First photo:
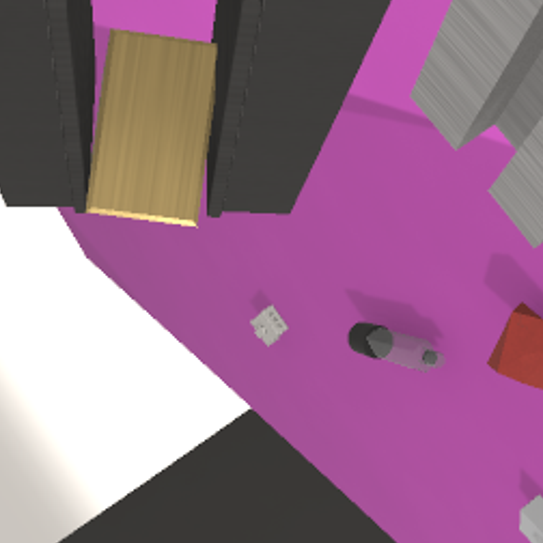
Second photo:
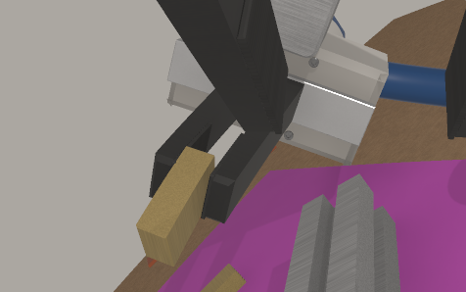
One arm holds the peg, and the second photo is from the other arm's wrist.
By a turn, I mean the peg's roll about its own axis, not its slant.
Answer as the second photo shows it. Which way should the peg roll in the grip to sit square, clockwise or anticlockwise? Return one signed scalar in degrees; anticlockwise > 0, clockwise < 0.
-6

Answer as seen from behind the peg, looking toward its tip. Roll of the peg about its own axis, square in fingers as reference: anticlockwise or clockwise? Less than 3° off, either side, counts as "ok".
clockwise

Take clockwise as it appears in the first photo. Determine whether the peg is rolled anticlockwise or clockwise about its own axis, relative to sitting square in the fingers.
clockwise
